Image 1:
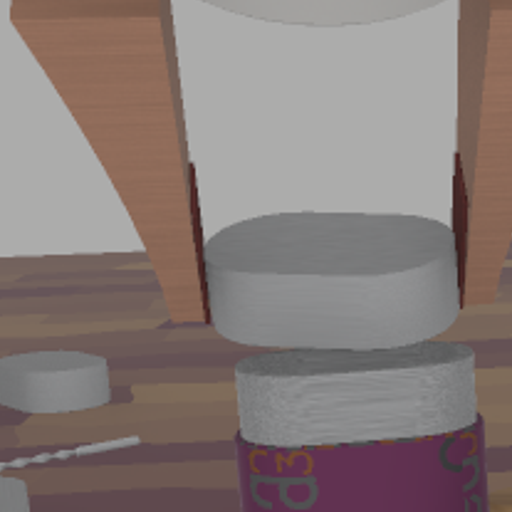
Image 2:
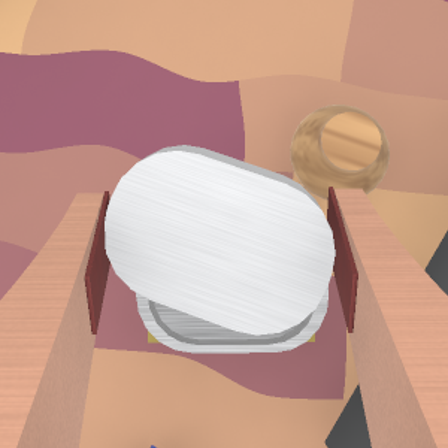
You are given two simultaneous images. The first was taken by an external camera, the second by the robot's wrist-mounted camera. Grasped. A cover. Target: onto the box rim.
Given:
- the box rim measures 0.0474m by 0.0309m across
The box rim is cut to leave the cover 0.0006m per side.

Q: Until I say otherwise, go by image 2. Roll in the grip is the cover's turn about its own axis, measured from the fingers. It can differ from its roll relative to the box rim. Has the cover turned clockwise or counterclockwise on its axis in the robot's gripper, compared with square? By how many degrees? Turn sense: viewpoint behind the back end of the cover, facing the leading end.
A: Clockwise, 19.8°

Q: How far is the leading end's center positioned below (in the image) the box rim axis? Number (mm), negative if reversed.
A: -14.0

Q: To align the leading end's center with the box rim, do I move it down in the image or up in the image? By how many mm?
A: Down, 14.0 mm

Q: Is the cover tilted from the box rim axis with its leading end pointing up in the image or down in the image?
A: Up

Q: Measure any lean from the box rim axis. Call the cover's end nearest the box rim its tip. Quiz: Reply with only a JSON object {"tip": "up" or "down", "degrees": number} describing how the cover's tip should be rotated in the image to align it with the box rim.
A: {"tip": "down", "degrees": 14.3}

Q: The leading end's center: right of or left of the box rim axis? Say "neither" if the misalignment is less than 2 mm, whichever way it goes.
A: Left

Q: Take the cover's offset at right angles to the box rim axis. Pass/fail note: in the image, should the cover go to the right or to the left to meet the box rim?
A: To the right

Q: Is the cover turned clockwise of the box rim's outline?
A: Yes.

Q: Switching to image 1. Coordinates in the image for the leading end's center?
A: x=337, y=314

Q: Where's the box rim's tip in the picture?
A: x=355, y=358

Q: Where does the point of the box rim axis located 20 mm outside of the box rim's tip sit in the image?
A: x=347, y=259

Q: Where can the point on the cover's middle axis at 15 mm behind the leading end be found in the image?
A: x=329, y=247

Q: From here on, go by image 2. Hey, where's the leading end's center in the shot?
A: x=220, y=228

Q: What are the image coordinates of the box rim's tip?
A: x=231, y=287

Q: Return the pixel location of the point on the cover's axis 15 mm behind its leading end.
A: x=217, y=241

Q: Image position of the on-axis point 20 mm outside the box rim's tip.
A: x=232, y=289

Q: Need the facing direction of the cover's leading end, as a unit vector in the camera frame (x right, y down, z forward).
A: [0.10, -0.04, 0.99]

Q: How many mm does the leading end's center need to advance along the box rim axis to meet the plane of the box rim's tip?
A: 6.8 mm

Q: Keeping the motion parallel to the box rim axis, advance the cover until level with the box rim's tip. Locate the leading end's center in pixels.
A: x=220, y=229

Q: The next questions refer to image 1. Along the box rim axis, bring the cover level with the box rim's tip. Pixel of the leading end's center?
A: x=340, y=347

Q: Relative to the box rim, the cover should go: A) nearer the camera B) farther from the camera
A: A
